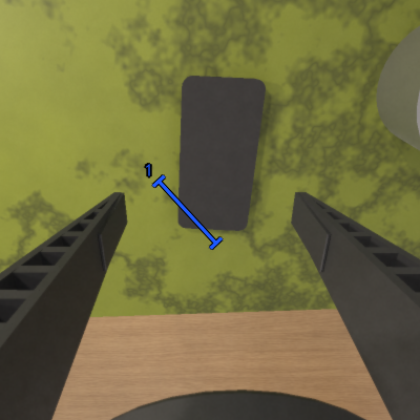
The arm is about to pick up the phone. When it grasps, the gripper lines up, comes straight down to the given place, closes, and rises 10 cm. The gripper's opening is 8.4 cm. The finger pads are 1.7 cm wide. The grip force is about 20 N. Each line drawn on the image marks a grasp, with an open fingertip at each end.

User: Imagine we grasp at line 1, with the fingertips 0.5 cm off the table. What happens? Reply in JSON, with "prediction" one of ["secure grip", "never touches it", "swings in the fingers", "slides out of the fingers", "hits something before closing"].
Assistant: {"prediction": "slides out of the fingers"}
